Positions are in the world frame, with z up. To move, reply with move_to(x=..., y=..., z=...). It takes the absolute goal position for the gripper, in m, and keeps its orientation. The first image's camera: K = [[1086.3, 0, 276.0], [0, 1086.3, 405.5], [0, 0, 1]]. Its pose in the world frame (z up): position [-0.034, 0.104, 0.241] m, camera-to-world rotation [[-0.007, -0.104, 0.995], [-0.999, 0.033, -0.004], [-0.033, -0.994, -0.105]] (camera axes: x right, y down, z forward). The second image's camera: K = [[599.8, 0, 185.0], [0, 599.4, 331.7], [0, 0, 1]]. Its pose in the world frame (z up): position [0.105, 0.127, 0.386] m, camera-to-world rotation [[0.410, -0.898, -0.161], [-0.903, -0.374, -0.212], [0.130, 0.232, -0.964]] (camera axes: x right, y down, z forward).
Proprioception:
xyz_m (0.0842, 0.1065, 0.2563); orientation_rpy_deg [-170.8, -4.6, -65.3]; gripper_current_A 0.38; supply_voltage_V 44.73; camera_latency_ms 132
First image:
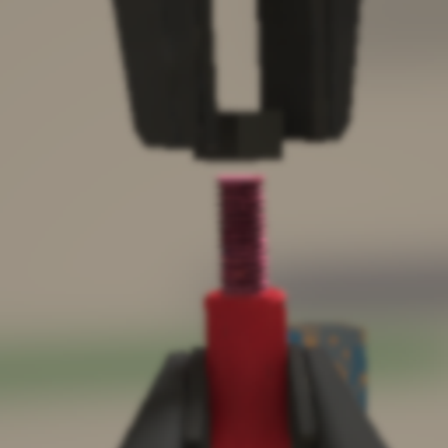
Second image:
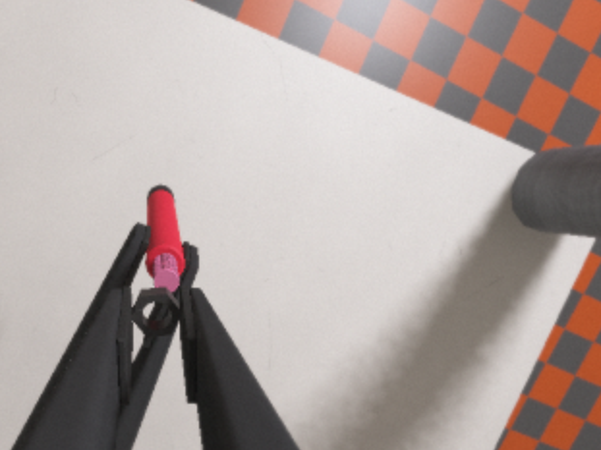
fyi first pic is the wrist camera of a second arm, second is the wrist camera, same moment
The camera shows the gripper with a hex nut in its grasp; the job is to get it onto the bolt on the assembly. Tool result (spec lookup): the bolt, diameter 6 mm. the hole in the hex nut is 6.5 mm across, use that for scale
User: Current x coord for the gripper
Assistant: 0.0842 m
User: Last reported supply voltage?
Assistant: 44.73 V
